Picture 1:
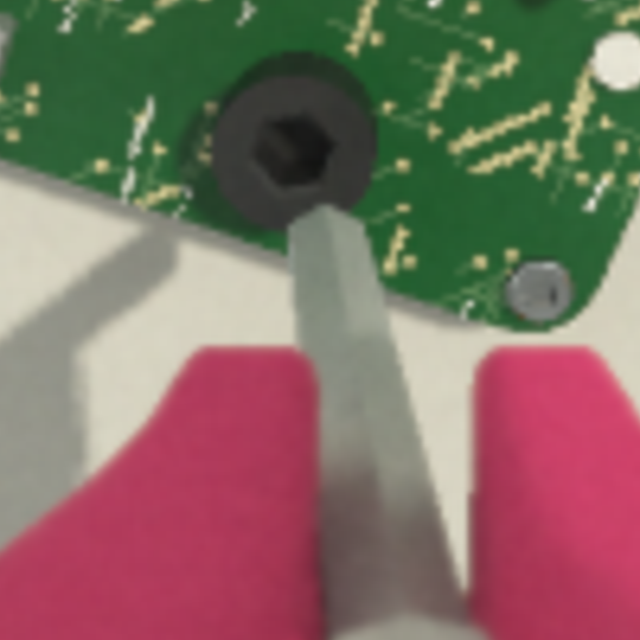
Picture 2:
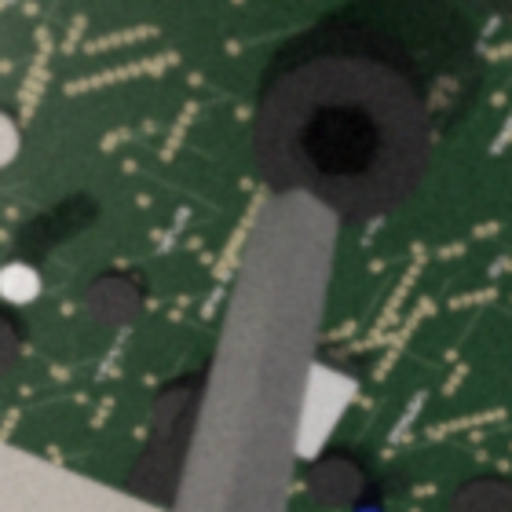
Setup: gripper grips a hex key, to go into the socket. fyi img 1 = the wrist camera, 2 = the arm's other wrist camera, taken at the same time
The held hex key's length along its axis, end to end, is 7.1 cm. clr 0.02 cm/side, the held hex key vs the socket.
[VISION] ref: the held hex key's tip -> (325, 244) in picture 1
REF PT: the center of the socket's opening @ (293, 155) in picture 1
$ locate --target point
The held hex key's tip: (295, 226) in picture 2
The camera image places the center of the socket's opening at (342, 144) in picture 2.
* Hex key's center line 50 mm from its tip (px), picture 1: (376, 525)
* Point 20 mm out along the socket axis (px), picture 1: (277, 237)
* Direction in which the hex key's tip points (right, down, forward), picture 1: [-0.09, -0.37, 0.93]
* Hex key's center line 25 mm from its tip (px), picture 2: (246, 441)
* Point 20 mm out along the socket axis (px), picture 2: (343, 255)
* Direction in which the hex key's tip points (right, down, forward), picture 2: [0.09, -0.60, 0.80]
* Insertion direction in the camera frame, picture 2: [-0.01, -0.53, 0.85]
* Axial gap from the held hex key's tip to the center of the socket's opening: 18.6 mm
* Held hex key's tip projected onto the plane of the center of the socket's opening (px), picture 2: (299, 125)
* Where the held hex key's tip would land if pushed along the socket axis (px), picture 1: (334, 167)
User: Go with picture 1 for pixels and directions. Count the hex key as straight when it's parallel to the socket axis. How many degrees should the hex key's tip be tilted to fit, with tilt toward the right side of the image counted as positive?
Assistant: 4°
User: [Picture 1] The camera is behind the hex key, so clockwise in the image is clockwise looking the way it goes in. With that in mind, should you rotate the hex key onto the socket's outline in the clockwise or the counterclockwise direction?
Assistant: Rotate it in the clockwise direction.
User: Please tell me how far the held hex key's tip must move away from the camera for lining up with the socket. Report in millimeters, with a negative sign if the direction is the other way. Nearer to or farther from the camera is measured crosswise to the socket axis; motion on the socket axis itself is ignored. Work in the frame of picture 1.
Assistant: -0.5
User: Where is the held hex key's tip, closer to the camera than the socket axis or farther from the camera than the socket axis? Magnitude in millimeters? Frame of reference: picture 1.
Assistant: Farther, 0.5 mm
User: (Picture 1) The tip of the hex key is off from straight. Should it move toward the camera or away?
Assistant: toward
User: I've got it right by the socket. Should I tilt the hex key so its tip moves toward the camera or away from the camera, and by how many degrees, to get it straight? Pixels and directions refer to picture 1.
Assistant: Tip toward the camera, 6°
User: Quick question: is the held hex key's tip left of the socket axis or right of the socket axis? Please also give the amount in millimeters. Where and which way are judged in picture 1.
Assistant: Right, 3.6 mm
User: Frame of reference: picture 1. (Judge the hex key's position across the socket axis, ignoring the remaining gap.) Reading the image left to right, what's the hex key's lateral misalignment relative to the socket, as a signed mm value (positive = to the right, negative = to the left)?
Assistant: +3.6 mm
